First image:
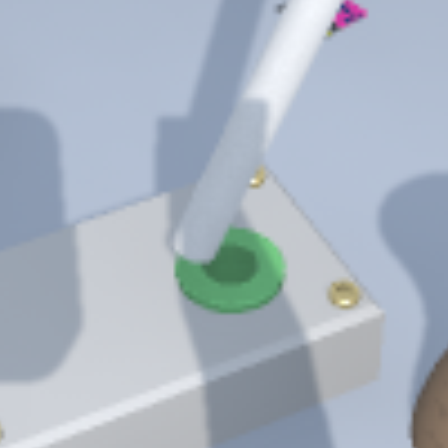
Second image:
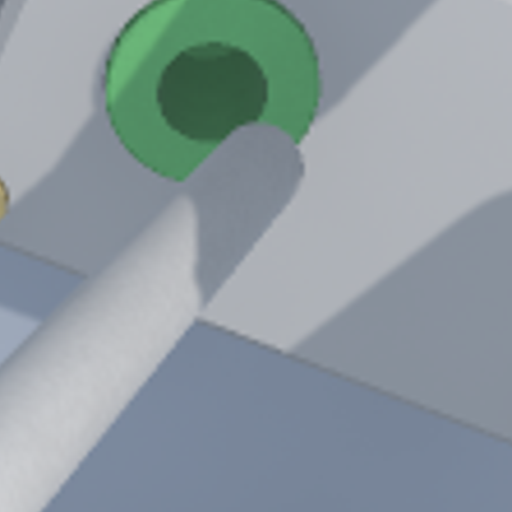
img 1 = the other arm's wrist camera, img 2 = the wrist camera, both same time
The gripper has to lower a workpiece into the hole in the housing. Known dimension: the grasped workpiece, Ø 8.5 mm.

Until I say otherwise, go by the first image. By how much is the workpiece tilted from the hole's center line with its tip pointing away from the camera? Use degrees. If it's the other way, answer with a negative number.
-5.3
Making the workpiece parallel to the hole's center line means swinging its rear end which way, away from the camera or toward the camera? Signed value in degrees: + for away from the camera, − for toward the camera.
-5.3
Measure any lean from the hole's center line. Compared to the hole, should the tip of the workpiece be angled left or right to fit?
Right.
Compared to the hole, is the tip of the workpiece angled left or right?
Left.
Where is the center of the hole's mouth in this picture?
[230, 264]
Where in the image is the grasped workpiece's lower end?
[193, 246]
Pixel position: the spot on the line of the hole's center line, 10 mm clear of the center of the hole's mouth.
[230, 226]
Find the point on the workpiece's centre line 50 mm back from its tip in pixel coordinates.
[297, 35]
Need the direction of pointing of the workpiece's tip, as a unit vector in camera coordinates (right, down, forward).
[-0.33, 0.78, 0.54]
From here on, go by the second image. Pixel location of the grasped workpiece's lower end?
[259, 167]
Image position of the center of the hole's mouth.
[212, 93]
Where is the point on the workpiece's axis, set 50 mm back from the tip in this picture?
[100, 344]
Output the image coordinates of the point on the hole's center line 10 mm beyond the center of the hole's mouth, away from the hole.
[215, 144]
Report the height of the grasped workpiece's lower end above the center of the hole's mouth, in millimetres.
5.0 mm
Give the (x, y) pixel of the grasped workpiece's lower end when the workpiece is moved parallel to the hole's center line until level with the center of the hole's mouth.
[257, 141]
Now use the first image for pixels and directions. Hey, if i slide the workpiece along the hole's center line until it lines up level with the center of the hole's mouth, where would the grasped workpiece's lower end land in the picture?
[193, 265]
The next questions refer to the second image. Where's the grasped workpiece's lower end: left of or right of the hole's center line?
right
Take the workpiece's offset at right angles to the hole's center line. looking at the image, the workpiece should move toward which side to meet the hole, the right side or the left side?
the left side
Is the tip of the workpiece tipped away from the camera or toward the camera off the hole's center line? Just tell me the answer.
away
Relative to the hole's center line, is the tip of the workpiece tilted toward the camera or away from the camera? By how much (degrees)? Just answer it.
away, 15.4°
